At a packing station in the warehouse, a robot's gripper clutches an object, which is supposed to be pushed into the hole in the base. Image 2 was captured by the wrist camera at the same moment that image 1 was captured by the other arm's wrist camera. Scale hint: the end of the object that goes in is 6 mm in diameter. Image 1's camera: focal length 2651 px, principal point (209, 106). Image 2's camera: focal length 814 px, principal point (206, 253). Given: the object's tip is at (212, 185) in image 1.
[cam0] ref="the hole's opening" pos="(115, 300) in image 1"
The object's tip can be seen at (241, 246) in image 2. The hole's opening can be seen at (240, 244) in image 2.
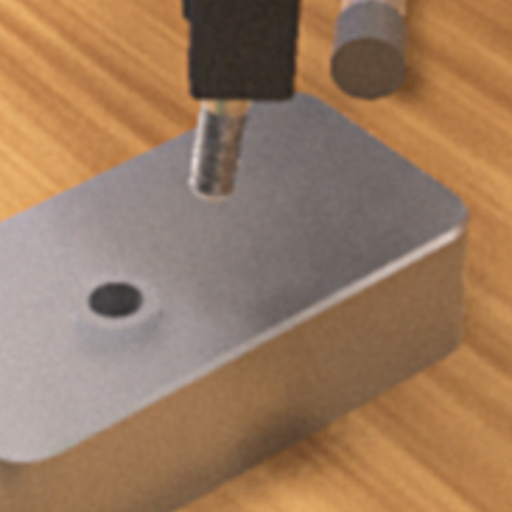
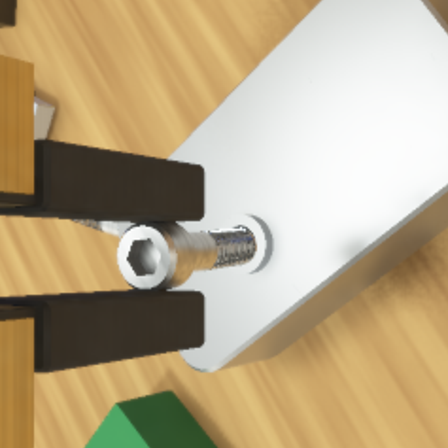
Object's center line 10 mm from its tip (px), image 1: (222, 122)
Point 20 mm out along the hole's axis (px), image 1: (109, 176)
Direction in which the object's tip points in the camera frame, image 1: [-0.13, 0.79, 0.61]
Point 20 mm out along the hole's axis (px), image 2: (171, 245)
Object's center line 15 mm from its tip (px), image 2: (194, 251)
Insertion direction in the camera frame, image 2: [0.61, -0.02, 0.80]
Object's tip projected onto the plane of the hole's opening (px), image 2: (299, 245)
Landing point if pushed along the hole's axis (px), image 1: (214, 296)
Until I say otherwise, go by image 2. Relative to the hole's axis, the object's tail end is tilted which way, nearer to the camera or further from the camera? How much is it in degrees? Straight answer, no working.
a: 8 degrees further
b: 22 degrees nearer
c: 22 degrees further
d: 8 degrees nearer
d
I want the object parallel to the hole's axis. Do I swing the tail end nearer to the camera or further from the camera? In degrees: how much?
Further, 8 degrees
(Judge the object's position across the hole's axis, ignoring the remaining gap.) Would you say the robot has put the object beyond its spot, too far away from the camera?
No
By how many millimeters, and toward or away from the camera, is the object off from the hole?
13 mm toward the camera.
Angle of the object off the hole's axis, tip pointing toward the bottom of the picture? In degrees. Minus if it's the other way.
-2
